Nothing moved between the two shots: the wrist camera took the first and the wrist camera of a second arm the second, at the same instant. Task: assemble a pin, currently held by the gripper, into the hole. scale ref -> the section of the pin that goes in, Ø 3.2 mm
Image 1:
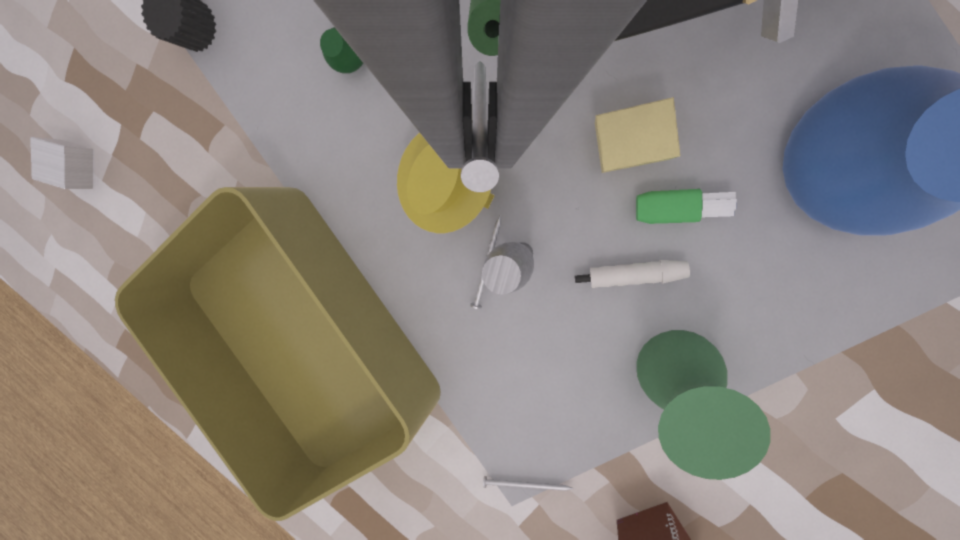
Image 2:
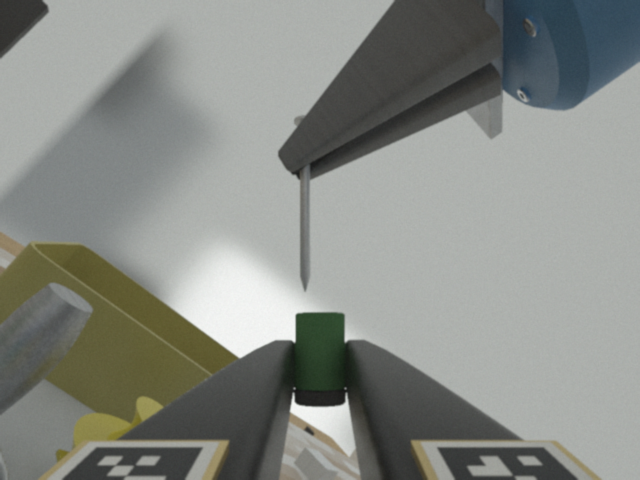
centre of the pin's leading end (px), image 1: [480, 61]
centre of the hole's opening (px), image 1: [492, 29]
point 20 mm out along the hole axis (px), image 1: [492, 55]
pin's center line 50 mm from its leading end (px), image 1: [480, 157]
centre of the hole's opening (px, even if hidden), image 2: [320, 313]
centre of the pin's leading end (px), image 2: [305, 291]
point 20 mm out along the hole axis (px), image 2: [320, 245]
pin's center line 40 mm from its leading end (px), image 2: [304, 167]
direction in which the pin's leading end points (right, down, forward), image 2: [0.01, 0.98, -0.20]
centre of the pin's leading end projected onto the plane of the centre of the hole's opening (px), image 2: [304, 314]
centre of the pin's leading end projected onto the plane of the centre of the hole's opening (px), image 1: [480, 53]

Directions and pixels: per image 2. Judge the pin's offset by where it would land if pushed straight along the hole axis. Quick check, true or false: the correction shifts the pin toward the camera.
True

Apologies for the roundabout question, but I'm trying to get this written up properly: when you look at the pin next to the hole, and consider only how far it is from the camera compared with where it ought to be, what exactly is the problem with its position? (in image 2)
It's too far from the camera

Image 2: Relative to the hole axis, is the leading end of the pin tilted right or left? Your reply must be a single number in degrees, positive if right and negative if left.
1

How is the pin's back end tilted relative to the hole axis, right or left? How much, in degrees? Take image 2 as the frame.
left, 1°

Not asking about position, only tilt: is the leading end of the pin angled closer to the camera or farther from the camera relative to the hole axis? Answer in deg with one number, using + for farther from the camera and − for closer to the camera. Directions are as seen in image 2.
1

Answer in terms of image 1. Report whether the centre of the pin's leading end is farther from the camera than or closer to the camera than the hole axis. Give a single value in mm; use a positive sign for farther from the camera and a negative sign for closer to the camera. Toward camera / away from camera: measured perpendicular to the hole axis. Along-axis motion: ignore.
6.3

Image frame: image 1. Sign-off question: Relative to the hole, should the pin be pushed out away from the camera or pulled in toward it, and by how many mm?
In toward the camera, 6.3 mm
